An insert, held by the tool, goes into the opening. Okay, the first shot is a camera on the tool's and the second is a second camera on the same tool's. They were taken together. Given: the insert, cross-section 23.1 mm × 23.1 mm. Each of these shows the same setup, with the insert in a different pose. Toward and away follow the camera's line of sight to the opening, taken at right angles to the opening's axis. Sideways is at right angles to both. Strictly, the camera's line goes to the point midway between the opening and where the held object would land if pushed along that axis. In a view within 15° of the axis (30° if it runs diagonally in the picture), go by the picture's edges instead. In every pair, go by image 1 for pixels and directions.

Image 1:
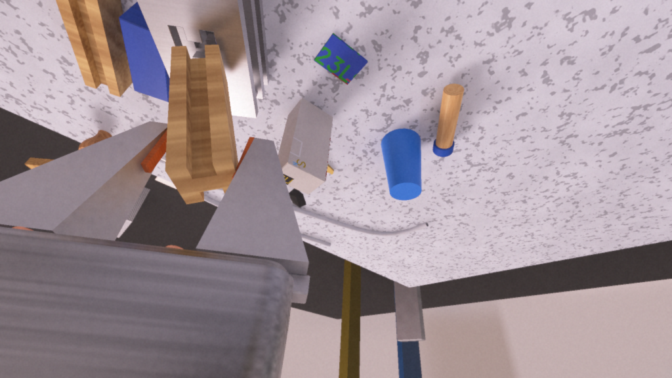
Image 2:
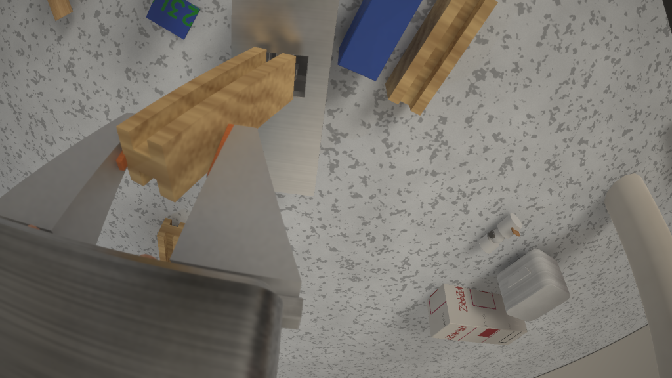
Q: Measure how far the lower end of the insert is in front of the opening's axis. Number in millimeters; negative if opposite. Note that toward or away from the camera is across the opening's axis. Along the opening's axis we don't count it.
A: -0.8

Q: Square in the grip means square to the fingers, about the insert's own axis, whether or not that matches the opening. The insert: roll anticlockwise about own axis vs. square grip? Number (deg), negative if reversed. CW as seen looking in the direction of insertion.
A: 3

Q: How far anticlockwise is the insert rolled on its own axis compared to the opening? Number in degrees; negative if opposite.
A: 0

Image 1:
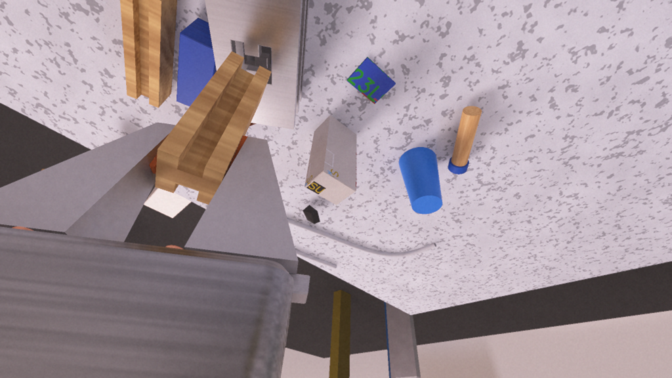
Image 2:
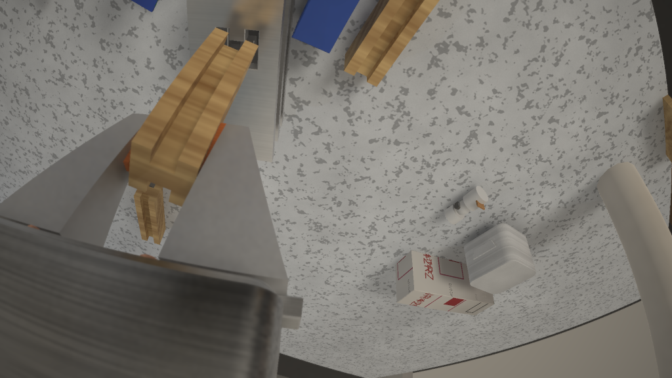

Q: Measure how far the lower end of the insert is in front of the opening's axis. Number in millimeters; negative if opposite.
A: -2.7

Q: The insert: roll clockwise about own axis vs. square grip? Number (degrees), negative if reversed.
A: 19

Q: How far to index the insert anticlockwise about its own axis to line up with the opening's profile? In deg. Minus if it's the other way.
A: 19

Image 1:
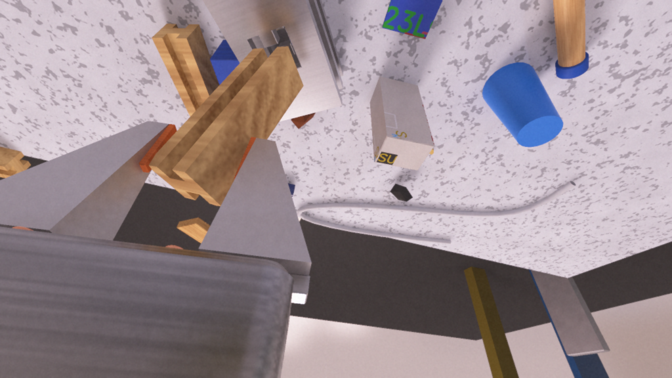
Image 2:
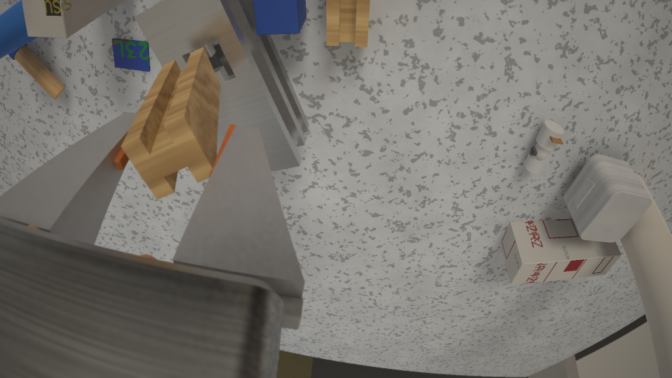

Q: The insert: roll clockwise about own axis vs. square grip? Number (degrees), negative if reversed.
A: -25

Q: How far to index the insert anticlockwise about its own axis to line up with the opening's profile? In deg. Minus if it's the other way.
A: 4

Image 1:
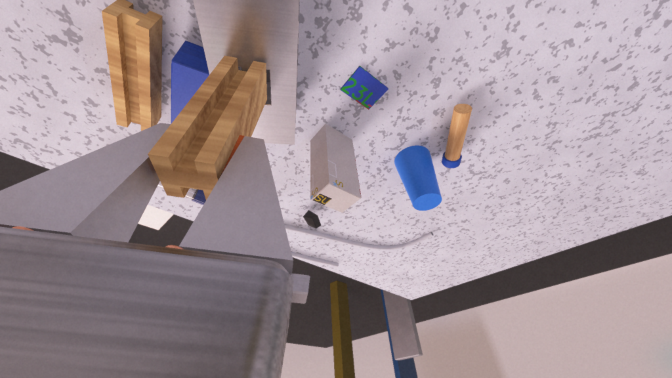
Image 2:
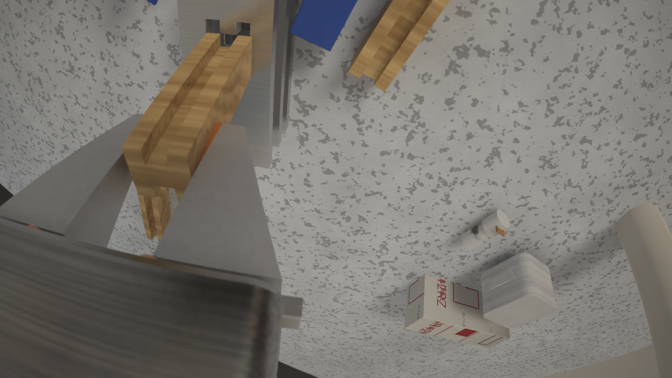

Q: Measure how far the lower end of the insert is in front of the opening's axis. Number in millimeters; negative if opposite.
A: 5.2

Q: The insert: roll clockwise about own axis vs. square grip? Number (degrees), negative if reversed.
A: 0

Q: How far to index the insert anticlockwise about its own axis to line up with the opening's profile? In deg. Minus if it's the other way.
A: 1

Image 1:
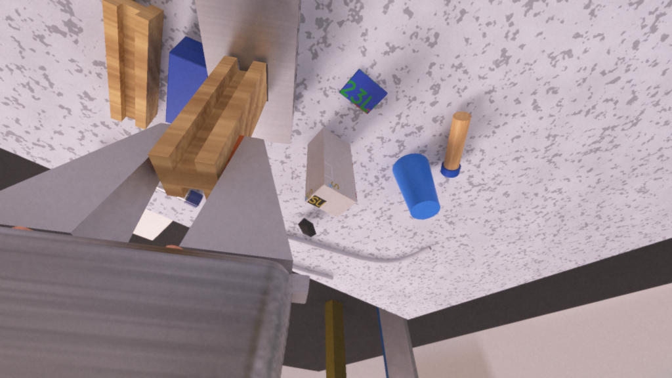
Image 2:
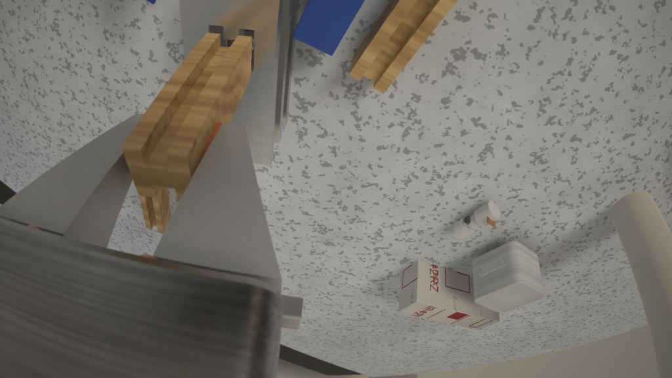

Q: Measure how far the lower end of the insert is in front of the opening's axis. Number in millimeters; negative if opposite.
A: 2.4

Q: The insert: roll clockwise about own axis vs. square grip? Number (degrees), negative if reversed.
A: 0

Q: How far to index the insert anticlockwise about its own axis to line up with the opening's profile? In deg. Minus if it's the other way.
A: 0
